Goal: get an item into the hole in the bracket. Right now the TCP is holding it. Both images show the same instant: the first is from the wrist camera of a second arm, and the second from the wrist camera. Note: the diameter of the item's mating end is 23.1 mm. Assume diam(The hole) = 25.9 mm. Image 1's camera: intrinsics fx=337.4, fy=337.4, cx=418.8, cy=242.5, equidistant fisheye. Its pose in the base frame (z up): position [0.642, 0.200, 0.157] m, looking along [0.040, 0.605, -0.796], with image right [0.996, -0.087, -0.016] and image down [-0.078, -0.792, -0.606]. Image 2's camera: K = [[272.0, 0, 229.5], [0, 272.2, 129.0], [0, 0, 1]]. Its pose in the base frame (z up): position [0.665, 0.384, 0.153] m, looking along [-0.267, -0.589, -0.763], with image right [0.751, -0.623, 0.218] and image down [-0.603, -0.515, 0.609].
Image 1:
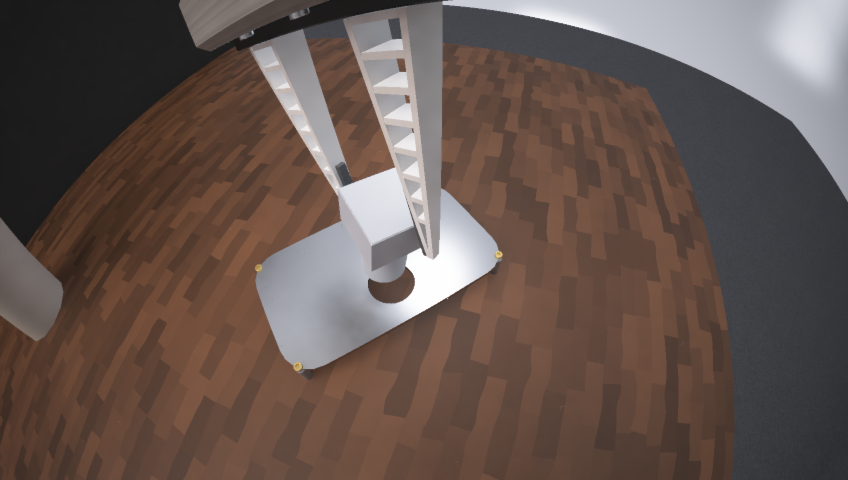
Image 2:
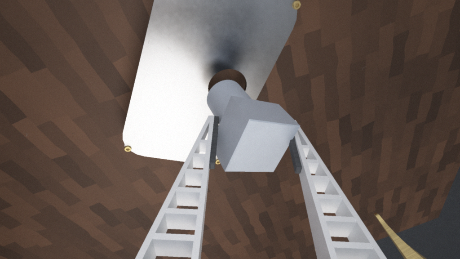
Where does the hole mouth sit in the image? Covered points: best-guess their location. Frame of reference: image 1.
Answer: (391, 282)
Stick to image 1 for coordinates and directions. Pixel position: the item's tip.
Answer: (383, 262)
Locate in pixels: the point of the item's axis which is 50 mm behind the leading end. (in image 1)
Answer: (387, 201)
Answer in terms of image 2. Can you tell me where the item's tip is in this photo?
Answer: (224, 97)
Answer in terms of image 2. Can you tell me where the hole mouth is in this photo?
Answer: (227, 87)
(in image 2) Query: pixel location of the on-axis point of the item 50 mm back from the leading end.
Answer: (262, 148)
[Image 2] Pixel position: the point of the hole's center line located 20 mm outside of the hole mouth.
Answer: (234, 103)
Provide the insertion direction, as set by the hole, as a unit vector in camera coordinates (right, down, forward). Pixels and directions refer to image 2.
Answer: [-0.22, -0.61, 0.76]
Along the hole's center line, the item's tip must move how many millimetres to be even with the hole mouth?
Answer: 13.7 mm
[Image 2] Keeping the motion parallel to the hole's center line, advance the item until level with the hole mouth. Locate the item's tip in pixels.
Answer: (220, 86)
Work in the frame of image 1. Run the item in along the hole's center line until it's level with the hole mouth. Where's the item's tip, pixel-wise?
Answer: (386, 276)
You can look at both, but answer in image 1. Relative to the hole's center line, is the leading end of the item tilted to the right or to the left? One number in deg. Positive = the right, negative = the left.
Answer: -7
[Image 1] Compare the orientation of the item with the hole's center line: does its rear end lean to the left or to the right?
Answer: Right
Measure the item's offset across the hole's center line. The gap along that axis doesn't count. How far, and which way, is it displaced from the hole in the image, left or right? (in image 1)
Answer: 2.3 mm left
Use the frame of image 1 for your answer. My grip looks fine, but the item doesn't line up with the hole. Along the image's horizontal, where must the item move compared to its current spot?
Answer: To the right of it.
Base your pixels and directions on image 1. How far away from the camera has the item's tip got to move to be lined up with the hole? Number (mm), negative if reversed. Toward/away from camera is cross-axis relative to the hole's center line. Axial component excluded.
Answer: -4.5
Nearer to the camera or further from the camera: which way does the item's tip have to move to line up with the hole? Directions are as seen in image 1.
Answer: Nearer
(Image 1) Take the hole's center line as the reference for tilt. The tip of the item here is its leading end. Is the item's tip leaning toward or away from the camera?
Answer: It's leaning away from the camera.
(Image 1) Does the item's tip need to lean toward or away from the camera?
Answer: It needs to lean toward the camera.
